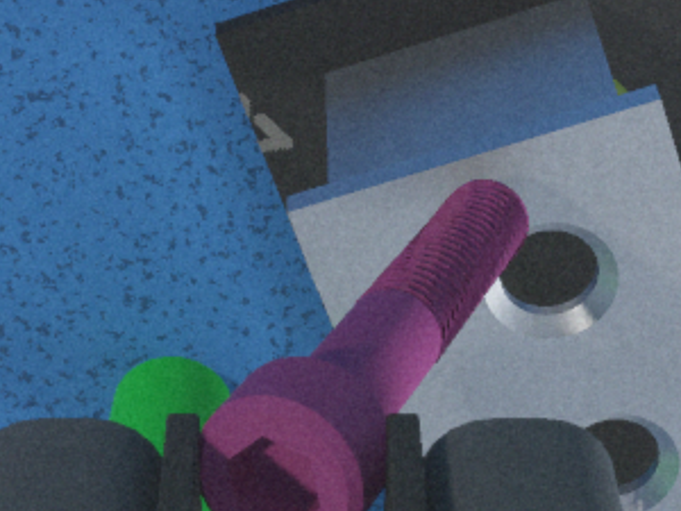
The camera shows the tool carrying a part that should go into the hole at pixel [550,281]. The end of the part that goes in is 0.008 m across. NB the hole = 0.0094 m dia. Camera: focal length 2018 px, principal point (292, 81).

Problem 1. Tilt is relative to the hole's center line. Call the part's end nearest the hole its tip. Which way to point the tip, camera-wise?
Toward the camera.
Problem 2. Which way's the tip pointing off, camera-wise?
Away from the camera.
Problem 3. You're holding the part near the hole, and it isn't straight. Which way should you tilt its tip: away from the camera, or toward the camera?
toward
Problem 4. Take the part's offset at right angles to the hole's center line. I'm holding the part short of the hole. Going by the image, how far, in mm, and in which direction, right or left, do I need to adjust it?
4.5 mm, right
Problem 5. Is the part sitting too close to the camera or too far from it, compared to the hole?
Too close
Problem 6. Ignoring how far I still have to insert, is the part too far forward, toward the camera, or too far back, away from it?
It's too far forward.
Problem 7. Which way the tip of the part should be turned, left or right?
It should be turned to the left.
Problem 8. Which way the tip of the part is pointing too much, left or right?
It points too much to the right.
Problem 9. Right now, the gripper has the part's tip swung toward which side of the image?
Right
